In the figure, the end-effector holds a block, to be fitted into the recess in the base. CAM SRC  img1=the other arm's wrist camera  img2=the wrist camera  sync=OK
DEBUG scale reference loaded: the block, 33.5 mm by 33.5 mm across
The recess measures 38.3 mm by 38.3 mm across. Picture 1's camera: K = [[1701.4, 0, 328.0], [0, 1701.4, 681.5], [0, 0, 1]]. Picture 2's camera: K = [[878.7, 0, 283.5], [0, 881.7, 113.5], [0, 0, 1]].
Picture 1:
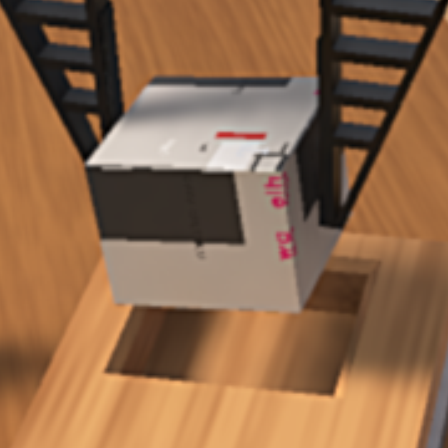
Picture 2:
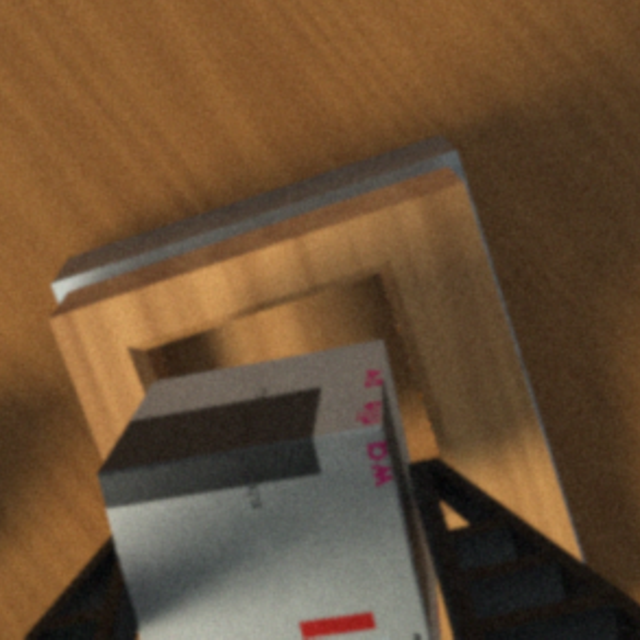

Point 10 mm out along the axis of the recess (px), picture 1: (244, 266)
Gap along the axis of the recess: 11 mm

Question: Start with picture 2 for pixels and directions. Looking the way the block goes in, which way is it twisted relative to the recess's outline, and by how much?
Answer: Clockwise, 5°

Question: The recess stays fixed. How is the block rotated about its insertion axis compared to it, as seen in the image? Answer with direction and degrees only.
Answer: clockwise 5 degrees

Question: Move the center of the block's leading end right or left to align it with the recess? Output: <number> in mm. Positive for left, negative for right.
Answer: -1

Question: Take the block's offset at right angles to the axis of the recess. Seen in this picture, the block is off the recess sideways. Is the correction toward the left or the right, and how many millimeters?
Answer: Toward the right, 1 mm
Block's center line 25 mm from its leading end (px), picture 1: (214, 124)
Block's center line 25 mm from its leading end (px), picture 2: (270, 584)

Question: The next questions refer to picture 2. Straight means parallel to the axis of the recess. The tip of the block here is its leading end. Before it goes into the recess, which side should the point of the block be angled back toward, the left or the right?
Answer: It should be angled back toward the left.

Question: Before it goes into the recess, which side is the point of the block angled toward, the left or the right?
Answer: It's angled toward the right.
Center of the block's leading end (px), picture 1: (236, 259)
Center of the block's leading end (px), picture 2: (293, 470)
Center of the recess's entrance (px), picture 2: (301, 428)
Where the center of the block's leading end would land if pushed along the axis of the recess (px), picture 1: (239, 313)
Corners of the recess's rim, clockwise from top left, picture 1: (169, 246), (369, 264), (333, 389), (116, 367)
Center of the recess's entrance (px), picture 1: (247, 314)
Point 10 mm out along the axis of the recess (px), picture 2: (303, 462)
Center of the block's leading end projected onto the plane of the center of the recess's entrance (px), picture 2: (292, 431)
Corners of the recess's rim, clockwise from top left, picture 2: (143, 354), (381, 277), (455, 500), (225, 573)

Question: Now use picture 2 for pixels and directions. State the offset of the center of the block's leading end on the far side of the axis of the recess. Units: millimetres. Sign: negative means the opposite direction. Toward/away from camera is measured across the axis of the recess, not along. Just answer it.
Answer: 0

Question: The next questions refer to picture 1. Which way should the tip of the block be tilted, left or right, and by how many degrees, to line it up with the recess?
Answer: Left, 5 degrees

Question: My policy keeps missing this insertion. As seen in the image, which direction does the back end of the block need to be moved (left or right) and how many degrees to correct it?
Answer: Right, 5 degrees
